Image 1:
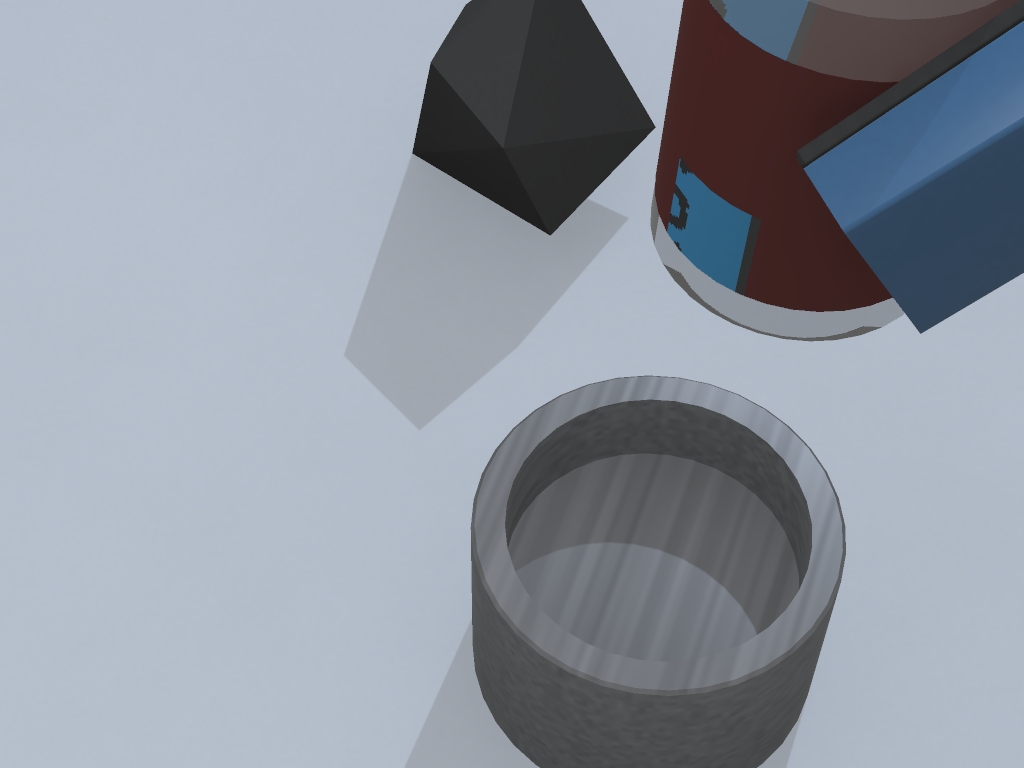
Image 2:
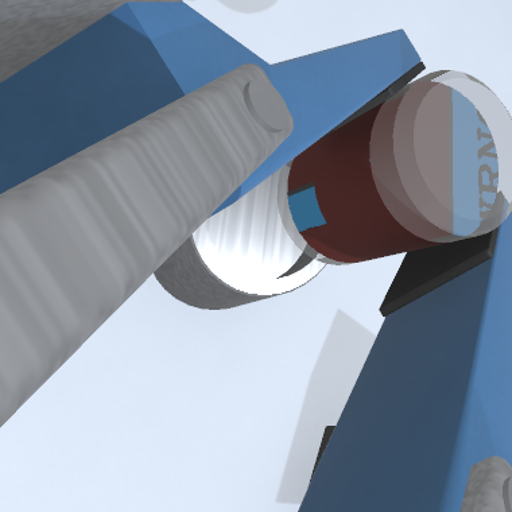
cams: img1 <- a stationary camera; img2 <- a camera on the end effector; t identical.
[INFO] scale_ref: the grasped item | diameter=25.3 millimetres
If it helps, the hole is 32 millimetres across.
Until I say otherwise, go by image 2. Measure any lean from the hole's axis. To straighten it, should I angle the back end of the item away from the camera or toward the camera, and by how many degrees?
Away from the camera, 2.7 degrees
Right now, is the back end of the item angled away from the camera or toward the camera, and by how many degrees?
Toward the camera, 2.7 degrees
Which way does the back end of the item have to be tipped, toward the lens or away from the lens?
Away from the lens
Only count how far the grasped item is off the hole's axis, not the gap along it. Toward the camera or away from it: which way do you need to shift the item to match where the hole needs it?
Away
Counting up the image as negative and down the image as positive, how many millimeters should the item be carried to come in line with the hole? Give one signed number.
-2.7 mm
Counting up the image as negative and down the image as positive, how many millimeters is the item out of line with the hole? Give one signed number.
+2.7 mm
